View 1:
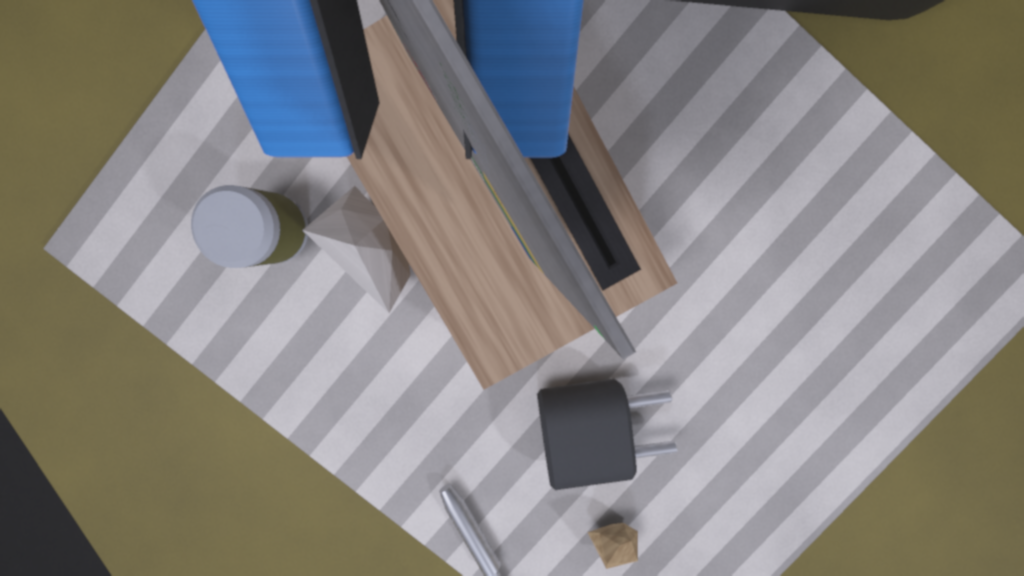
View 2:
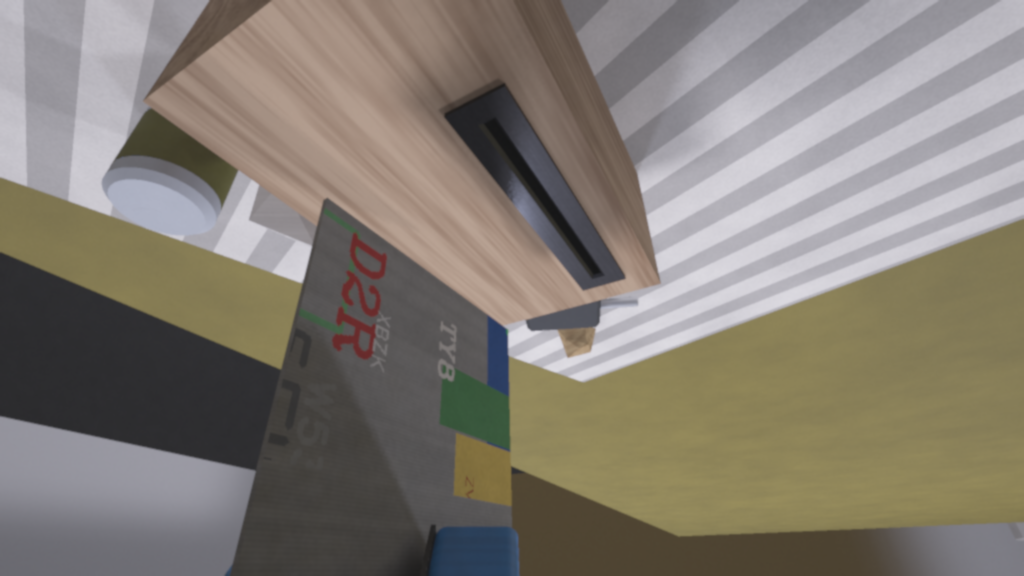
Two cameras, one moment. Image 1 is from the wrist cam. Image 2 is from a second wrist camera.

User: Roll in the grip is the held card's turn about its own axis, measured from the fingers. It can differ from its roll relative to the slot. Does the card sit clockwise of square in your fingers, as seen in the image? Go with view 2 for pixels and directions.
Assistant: No
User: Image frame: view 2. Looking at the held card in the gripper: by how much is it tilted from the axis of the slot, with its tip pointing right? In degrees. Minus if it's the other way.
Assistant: -1
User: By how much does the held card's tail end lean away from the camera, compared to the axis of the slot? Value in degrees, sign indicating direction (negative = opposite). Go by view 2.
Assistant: 1
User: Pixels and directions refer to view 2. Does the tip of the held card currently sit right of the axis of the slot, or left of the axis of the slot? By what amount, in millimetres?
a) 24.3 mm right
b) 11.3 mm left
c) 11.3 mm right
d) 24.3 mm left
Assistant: d
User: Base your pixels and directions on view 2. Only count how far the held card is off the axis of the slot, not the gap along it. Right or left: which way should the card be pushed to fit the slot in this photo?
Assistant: It should be pushed to the right.
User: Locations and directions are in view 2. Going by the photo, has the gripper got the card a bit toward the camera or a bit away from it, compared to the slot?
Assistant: A bit toward the camera, 1.4 mm.
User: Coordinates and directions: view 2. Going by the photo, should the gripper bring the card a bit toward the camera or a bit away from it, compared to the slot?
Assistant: A bit away from the camera, 1.4 mm.
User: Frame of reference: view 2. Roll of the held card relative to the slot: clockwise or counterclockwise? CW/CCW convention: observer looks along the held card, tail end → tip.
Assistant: Counterclockwise
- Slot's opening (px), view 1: (565, 176)
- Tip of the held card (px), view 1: (471, 158)
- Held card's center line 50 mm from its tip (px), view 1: (449, 102)
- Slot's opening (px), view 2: (553, 215)
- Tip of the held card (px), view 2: (435, 277)
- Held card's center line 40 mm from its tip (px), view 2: (418, 501)
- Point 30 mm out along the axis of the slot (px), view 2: (563, 338)
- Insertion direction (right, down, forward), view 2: [0.00, -0.84, 0.54]
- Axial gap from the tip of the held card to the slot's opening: 17.7 mm
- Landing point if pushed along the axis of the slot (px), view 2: (442, 209)
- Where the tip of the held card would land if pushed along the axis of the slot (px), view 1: (476, 169)
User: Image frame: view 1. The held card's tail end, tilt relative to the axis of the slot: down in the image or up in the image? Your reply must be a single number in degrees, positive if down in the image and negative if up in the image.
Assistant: 1
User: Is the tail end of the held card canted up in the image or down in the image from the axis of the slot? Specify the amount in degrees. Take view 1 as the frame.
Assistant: Down, 1 deg
